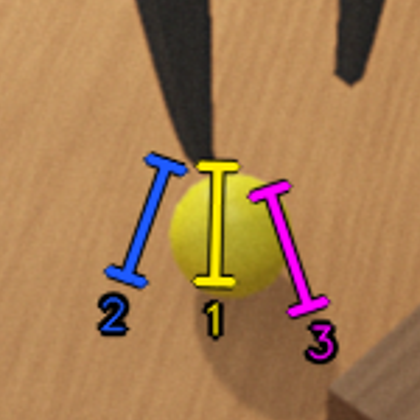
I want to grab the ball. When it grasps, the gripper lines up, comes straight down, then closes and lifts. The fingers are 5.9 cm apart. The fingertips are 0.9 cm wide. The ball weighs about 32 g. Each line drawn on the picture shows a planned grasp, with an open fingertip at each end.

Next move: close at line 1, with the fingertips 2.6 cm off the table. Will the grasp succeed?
Yes.
